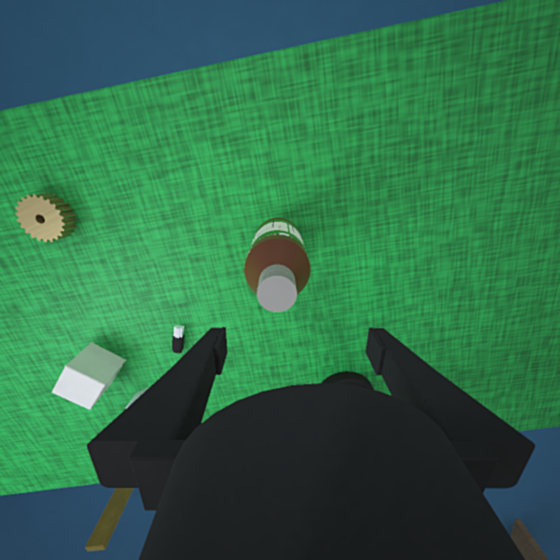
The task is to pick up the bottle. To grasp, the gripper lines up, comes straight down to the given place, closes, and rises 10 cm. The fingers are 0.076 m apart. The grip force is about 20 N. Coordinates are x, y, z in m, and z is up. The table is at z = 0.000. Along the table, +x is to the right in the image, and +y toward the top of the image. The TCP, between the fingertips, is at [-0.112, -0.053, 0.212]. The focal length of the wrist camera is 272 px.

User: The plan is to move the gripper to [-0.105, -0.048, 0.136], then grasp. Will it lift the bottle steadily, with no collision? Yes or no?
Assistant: Yes

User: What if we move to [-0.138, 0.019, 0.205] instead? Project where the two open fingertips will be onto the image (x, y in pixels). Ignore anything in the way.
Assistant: [161, 199] and [323, 200]

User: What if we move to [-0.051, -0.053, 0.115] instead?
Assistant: [316, 276] and [403, 276]

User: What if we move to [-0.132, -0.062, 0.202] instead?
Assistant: [196, 342] and [325, 342]

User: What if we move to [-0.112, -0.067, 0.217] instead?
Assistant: [226, 366] and [367, 367]
